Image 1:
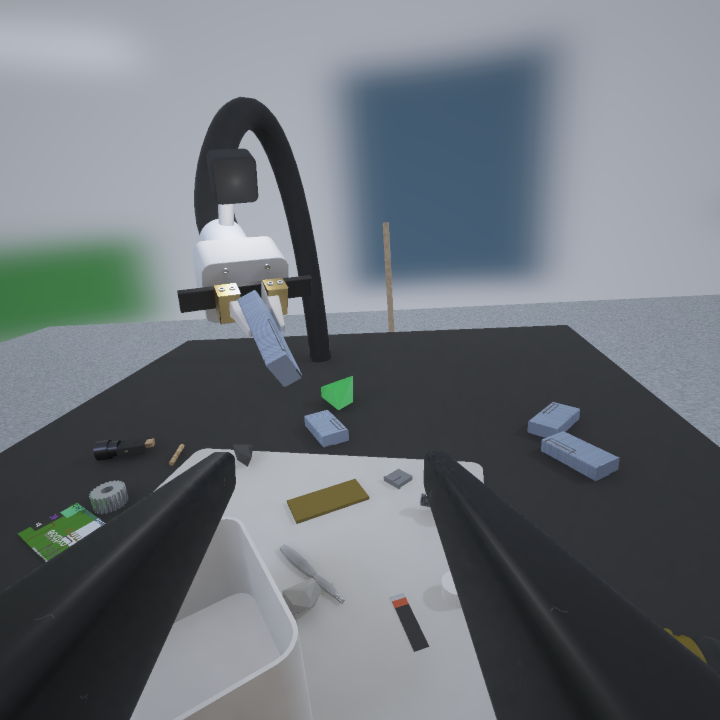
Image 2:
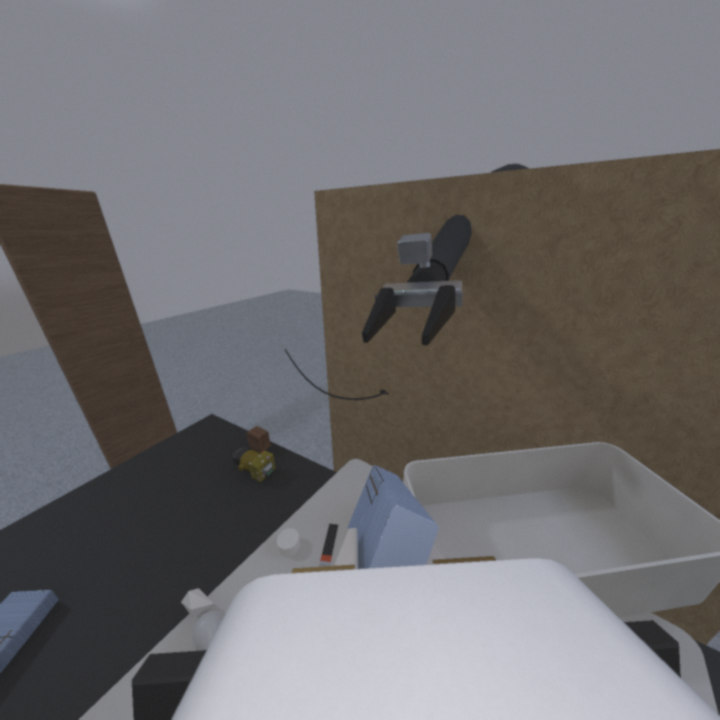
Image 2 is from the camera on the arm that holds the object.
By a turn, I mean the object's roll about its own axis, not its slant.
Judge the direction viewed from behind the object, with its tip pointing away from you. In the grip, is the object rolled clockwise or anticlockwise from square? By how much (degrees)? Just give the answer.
clockwise, 27 degrees
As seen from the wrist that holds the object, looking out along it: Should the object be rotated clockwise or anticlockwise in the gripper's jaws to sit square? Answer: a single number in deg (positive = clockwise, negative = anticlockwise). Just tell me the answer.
-27
